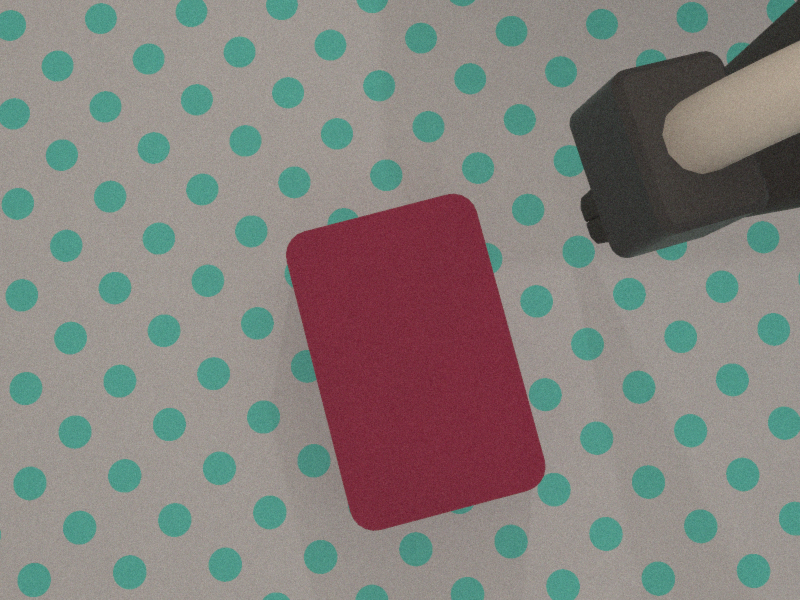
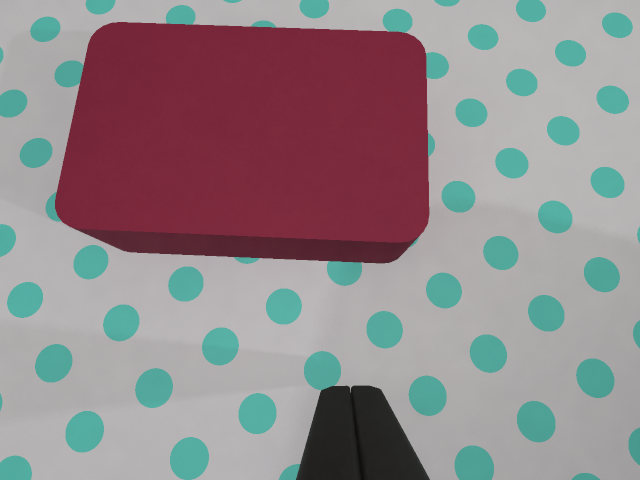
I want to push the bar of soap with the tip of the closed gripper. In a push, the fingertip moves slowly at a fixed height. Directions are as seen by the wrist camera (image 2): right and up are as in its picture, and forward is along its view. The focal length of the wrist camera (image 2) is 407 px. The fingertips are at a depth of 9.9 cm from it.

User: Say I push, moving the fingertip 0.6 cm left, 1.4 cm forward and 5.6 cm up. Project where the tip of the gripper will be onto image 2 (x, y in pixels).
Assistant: (326, 171)

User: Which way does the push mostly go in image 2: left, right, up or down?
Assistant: up

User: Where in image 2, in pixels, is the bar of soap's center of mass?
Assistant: (257, 148)

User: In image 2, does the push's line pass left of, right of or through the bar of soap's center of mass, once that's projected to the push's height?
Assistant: Right of it

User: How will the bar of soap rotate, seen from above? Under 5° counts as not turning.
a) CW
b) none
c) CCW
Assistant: c

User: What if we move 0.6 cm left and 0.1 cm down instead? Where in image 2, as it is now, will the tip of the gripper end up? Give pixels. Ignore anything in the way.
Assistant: (326, 397)
